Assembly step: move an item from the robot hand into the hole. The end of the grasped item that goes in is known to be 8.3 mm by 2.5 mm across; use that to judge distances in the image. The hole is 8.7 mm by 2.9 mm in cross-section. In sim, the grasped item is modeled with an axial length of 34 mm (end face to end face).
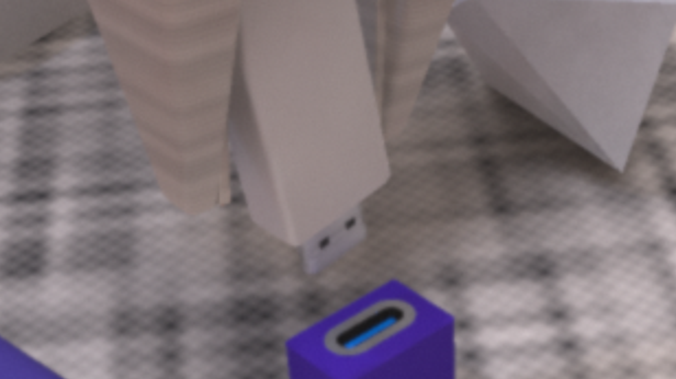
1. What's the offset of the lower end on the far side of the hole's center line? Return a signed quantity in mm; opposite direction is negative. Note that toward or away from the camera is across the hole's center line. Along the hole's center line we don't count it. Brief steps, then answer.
Lower end at [335, 252], hole at [370, 327]
Gap along the axis ≈ 7.0 mm
Pushed straight in, it lands at [339, 304]
Its miss has a component of 24.5 px away from the camera
Scale that way ≈ 5.79 px/mm
Offset = 24.5 / 5.79 = 4.2 mm
=> +4.2

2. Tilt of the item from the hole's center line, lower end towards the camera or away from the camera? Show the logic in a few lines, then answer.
If it were straight, the item would be seen about 54° from end-on
It's seen about 49° from end-on
Its upper end leans 54 - 49 = 5° towards the camera, so its lower end points away from the camera
=> Away

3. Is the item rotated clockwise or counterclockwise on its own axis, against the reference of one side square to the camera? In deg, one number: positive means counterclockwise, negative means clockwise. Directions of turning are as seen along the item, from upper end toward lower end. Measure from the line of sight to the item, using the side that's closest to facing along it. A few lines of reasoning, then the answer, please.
Across its lower end, its midline runs from [306, 273] to [363, 230]
Square to the camera, that would run from [297, 261] to [373, 242]
So it's rolled about 33° counterclockwise
=> +33

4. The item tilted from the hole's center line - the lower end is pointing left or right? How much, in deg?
Right, 7 degrees

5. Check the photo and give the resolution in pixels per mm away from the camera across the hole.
5.9
